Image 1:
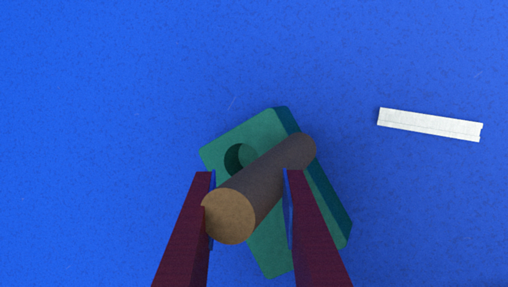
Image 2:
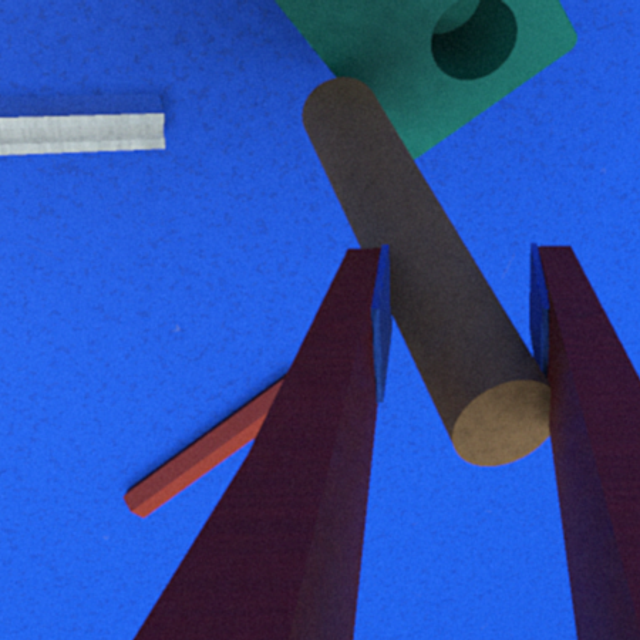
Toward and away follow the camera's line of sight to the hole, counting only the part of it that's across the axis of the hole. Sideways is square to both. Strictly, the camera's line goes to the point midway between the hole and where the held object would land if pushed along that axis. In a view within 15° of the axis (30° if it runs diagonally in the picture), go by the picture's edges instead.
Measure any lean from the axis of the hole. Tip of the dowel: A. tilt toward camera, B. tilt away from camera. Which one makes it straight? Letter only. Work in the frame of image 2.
A
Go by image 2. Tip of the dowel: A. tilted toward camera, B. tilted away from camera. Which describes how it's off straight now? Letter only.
B
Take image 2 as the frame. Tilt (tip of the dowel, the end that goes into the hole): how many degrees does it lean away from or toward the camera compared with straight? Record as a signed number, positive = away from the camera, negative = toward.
3°
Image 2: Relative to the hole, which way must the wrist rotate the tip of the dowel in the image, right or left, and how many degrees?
Right, 2 degrees
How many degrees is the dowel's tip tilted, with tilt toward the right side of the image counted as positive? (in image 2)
-2°
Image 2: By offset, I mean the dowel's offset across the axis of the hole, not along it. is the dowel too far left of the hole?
yes
